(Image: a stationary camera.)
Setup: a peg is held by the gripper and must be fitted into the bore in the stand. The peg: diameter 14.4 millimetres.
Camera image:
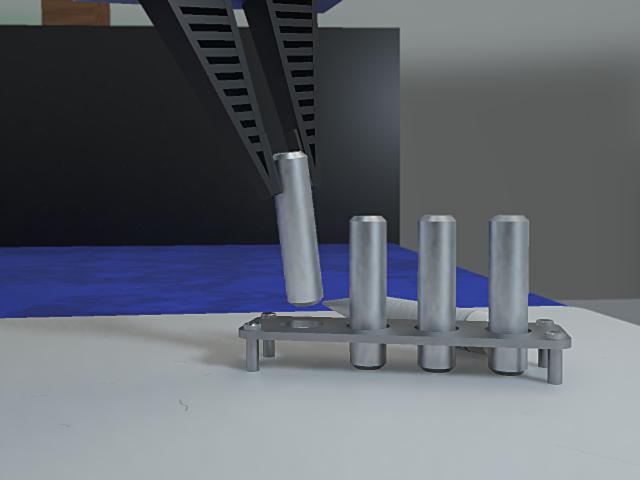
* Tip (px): [306, 302]
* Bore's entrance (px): [302, 323]
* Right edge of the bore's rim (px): [323, 323]
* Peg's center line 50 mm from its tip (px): [290, 176]
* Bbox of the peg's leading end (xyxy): [293, 299, 319, 306]
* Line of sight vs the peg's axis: 74.8°
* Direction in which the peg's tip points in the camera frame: [0.11, 0.98, 0.17]
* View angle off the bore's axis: 79.7°
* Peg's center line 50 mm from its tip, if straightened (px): [305, 175]
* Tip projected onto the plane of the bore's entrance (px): [306, 324]
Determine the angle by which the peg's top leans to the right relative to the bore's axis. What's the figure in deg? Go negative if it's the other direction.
-6.3
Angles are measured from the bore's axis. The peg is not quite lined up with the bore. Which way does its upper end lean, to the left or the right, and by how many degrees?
To the left, 6.3°
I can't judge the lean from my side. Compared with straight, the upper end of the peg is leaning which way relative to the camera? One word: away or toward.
toward
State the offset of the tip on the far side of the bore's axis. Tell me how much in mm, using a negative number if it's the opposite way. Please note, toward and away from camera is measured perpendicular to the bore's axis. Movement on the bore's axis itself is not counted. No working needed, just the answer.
-2
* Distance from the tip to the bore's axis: 2 mm
